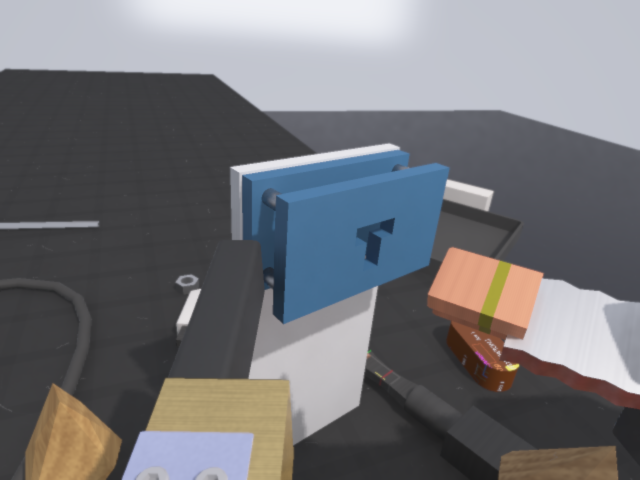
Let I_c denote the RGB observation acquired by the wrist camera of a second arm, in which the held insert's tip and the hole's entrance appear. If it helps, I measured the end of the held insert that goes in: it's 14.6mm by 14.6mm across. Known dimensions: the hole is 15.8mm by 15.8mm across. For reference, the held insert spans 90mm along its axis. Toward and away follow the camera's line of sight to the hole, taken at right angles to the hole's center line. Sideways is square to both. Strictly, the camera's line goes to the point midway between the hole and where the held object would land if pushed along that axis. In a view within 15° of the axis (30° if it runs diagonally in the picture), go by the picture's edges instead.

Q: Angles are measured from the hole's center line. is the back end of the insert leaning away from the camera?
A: yes
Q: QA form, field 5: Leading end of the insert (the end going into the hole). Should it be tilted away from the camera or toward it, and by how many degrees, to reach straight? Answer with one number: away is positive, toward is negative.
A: 18°
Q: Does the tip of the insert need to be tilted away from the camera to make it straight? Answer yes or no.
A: yes
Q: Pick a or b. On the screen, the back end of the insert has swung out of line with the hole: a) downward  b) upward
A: b
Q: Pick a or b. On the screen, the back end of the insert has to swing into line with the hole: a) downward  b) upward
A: a
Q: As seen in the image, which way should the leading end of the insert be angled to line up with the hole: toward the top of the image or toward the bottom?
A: top
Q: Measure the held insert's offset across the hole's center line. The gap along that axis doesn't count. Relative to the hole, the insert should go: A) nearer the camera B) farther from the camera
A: B
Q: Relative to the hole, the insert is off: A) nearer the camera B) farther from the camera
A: A
